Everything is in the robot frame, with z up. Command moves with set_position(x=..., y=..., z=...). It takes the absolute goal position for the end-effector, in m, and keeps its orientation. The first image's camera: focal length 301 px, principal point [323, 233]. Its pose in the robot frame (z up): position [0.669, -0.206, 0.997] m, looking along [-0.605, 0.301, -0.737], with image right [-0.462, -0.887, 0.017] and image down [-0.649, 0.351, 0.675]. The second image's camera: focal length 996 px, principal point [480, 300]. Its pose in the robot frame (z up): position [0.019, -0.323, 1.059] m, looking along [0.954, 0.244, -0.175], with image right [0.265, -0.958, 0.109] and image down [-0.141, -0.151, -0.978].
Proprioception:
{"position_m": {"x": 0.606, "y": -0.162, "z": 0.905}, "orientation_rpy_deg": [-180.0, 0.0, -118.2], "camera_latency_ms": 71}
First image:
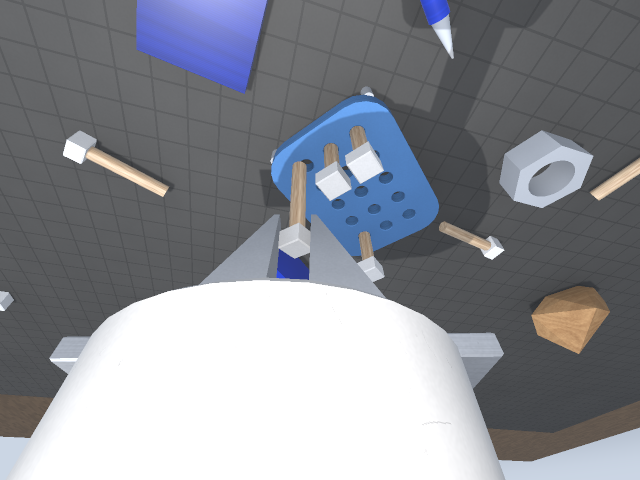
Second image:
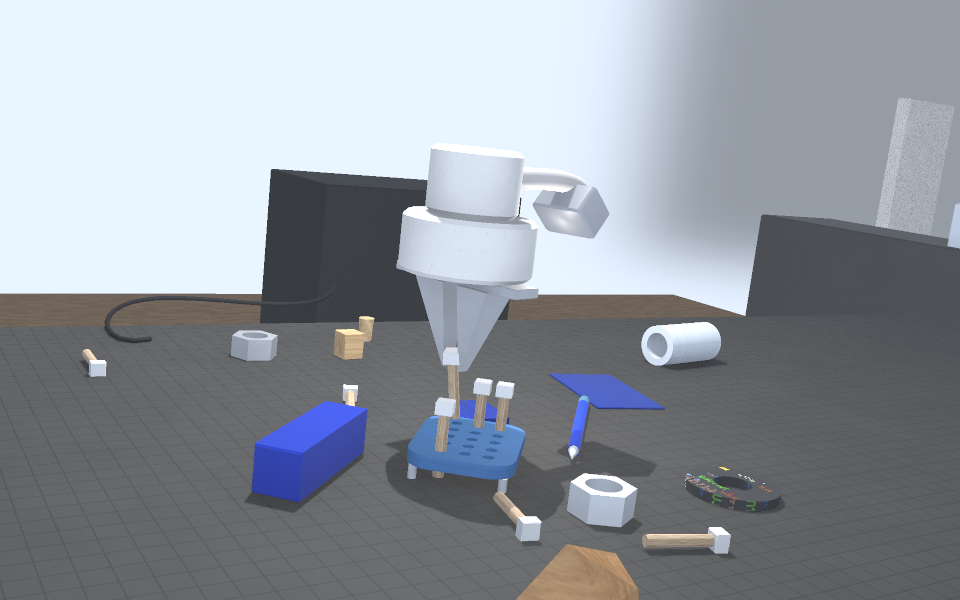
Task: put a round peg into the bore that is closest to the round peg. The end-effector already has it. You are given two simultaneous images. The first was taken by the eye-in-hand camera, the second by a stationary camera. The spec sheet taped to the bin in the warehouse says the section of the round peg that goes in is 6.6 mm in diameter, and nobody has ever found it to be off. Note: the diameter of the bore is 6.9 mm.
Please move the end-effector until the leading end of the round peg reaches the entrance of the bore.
set_position(x=0.604, y=-0.164, z=0.902)
